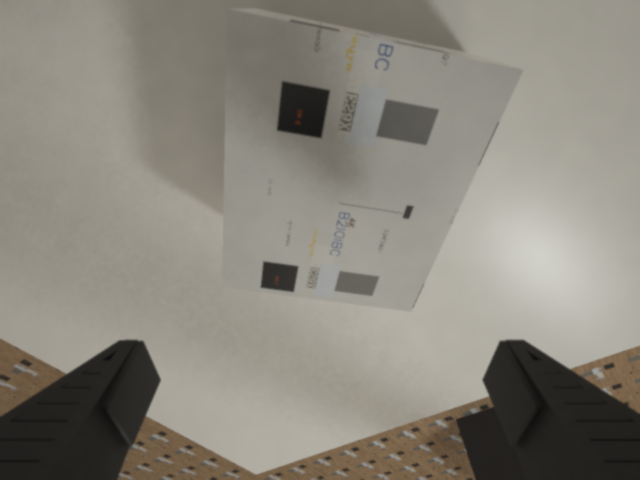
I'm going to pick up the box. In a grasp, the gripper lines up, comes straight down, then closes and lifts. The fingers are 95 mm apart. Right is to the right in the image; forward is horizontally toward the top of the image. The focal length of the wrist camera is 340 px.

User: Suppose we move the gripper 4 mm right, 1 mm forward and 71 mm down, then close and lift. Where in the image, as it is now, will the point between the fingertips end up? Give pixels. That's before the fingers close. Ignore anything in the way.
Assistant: (329, 224)

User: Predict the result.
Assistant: It's held firmly, and lifts cleanly.
